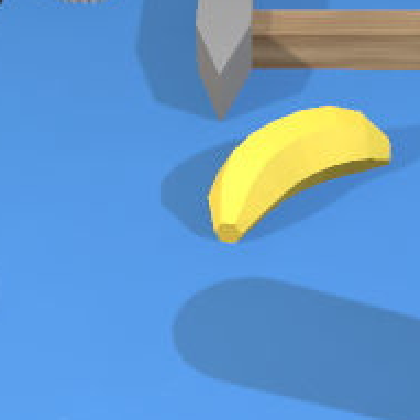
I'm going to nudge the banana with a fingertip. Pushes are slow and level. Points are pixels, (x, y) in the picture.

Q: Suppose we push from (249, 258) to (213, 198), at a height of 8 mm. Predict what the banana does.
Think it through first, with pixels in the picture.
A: In the picture, it goes mostly up.
The center of mass is at (292, 161). Projected to the push's height, it's at (292, 172).
The push's line passes left of the center of mass.
Pushing up, left of the center of mass, turns it clockwise.
Answer: It slides, and turns clockwise by about 30° (seen from above).
